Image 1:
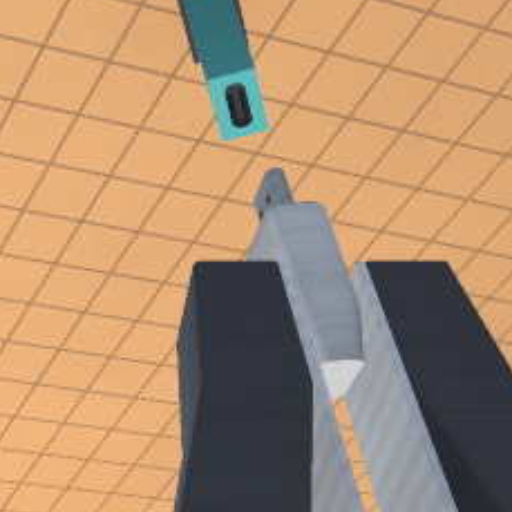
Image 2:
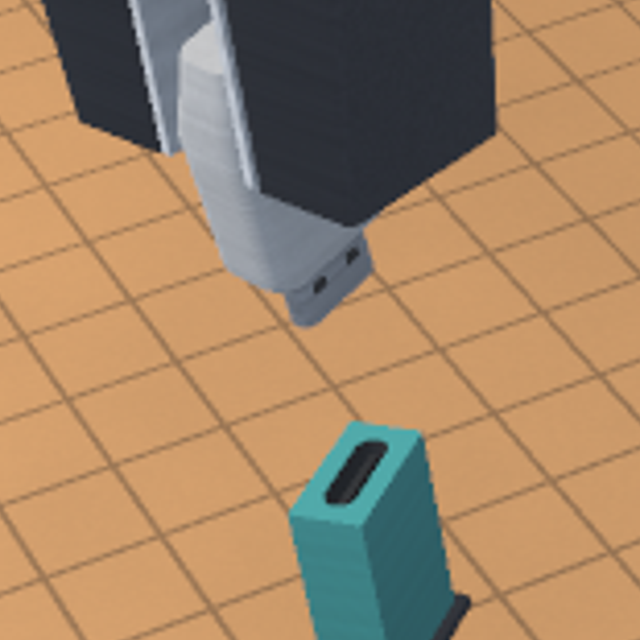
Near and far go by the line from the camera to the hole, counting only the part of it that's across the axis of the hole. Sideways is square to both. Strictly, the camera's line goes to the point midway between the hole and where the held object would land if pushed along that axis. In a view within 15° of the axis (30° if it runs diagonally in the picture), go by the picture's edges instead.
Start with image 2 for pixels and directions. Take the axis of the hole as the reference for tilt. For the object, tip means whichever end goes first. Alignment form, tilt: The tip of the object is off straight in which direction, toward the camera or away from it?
The tip is off straight by 8.7° away from the camera.

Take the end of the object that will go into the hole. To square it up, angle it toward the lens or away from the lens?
Toward the lens

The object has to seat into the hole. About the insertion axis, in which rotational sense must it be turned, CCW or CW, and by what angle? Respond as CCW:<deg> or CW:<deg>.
CCW:19.8

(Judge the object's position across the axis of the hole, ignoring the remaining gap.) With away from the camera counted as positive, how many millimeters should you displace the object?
-0.9 mm

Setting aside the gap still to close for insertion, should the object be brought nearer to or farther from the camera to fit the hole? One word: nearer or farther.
nearer

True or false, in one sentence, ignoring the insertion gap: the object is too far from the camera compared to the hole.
True, it is too far from the camera.

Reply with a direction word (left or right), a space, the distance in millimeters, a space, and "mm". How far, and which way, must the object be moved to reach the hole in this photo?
left 1.1 mm

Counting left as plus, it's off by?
-1.1 mm

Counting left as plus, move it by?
1.1 mm

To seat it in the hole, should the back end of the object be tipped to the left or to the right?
right
